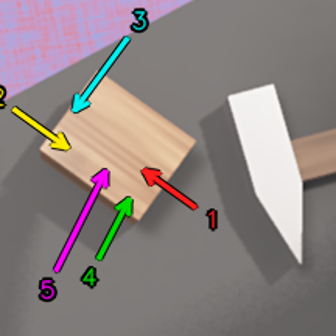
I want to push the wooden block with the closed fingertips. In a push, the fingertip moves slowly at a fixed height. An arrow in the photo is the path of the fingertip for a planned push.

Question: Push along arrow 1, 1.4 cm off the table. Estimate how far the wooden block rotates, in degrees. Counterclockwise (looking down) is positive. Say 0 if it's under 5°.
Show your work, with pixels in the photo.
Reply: The push goes from (194, 206) to (145, 171).
In the photo, it goes mostly left.
The center of mass is at (116, 150).
The push's line passes through the center of mass.
Pushing left, through the center of mass, slides it with almost no turn.
Answer: 0
